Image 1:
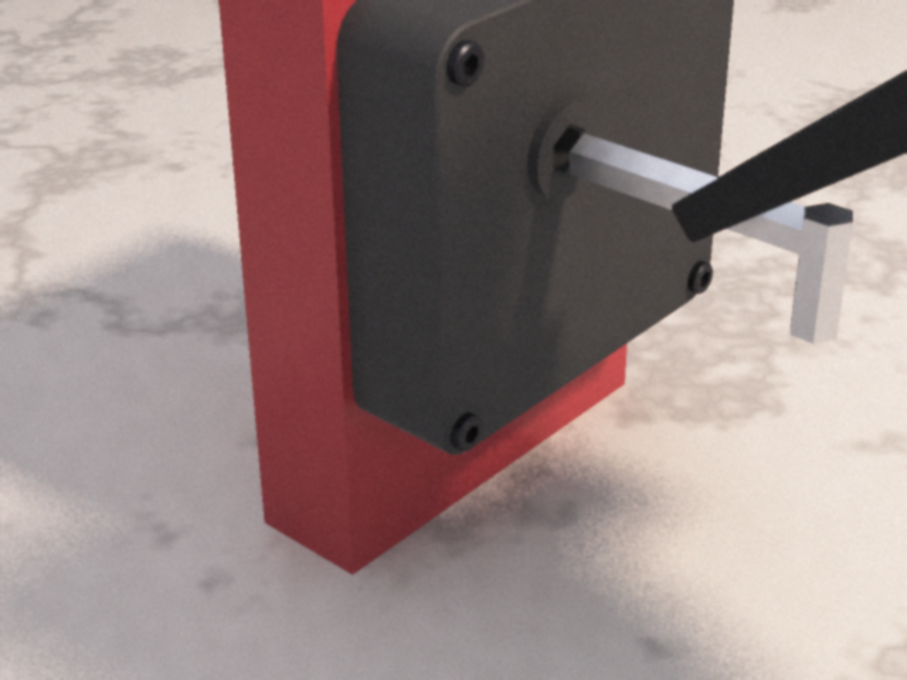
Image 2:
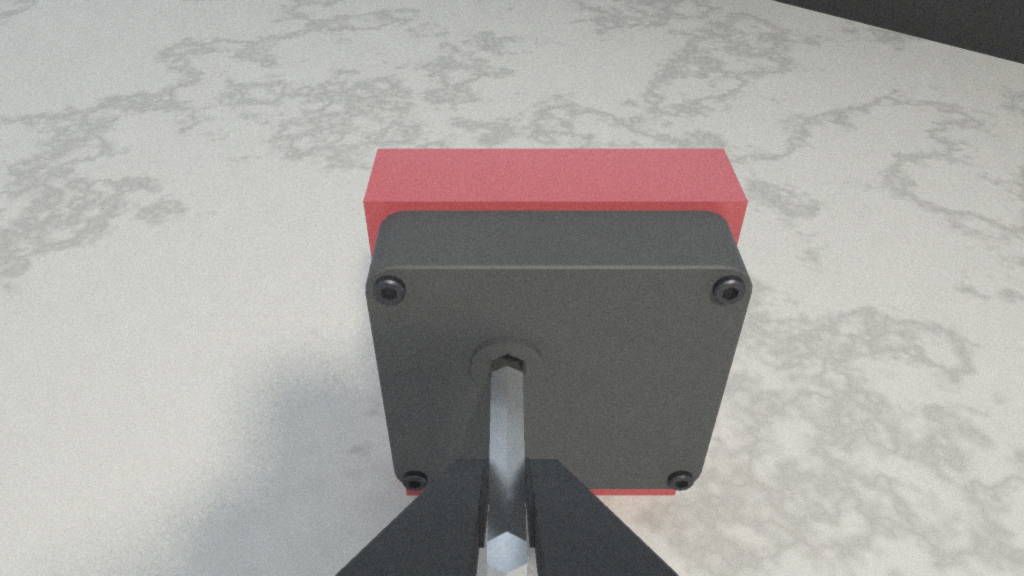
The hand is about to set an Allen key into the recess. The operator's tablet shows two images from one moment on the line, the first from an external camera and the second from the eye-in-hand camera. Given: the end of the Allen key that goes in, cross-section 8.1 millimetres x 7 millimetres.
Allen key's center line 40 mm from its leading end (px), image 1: [792, 227]
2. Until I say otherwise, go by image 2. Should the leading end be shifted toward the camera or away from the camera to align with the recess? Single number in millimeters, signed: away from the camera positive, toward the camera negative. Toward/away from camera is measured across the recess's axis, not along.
0
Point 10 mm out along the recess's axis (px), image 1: [618, 167]
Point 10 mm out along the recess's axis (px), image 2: [507, 402]
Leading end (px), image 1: [580, 155]
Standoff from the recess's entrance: 2 mm
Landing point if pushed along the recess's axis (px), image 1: [569, 151]
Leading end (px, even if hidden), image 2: [507, 376]
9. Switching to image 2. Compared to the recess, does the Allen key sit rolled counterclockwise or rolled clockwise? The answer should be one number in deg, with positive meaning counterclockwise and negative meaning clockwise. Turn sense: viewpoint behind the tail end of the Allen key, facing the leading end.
0
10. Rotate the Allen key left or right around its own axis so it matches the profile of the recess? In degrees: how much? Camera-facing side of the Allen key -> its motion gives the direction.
0°
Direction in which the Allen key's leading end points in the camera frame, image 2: [0.00, -0.64, 0.77]
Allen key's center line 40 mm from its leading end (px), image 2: [507, 536]
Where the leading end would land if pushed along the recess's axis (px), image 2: [507, 369]
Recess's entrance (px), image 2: [507, 369]
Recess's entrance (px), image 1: [569, 151]
